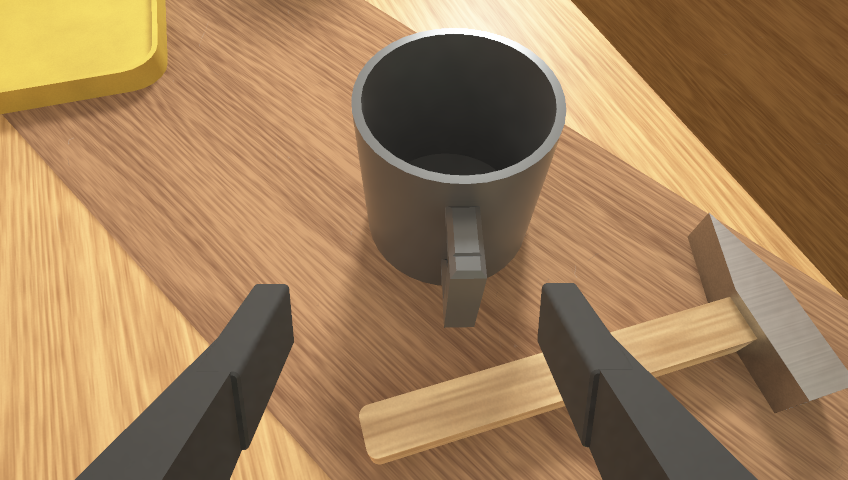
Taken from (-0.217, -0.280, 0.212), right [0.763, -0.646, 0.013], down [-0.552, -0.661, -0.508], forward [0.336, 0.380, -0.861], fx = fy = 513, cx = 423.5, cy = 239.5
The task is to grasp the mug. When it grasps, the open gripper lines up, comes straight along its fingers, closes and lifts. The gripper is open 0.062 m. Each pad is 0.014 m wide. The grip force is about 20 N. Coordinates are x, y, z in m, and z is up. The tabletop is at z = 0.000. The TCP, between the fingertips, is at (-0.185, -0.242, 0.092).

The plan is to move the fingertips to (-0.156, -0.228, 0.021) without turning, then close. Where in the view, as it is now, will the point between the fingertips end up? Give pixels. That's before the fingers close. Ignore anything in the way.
(449, 313)

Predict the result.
It's held firmly, and lifts cleanly.
